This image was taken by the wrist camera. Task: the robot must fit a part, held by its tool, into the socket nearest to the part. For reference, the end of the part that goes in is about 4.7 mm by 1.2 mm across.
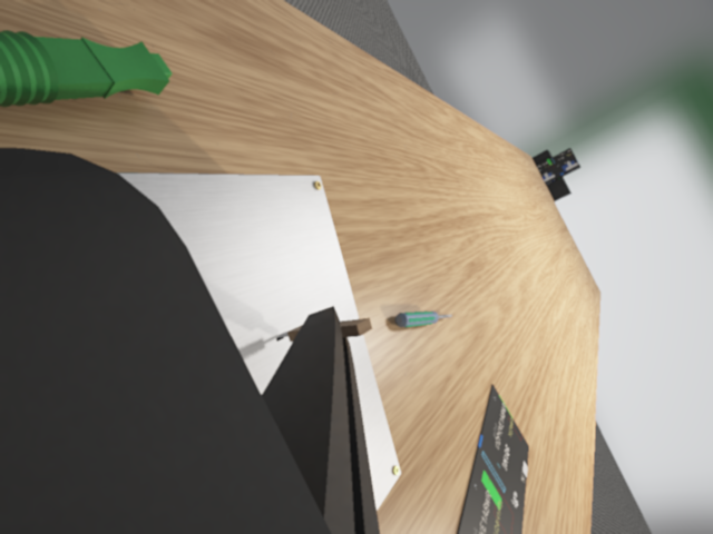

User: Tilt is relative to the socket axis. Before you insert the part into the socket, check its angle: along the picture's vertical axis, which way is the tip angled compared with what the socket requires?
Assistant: Up

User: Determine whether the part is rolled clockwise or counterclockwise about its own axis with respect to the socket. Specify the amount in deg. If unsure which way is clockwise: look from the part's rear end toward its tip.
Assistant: Unclear from this view: probably between 22° clockwise and 10° counterclockwise. A closer look or another angle would help.

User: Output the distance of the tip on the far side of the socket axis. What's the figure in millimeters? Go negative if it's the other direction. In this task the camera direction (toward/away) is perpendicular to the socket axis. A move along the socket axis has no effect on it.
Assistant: -0.4

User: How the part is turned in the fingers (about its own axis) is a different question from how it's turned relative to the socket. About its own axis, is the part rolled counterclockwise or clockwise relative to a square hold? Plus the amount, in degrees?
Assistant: Can't tell exactly from this view: probably between 24° clockwise and 8° counterclockwise. I'd look again from closer, or from another side.

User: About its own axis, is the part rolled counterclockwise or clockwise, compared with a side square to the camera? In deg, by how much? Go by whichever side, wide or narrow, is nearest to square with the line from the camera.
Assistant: Can't tell exactly from this view: probably between 10° clockwise and 22° counterclockwise. I'd look again from closer, or from another side.
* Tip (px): (282, 334)
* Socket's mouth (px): (280, 338)
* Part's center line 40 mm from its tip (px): (364, 327)
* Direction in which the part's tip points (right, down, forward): [-0.80, 0.16, 0.57]
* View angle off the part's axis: 43°
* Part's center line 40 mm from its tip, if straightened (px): (366, 322)
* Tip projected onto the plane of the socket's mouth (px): (279, 334)
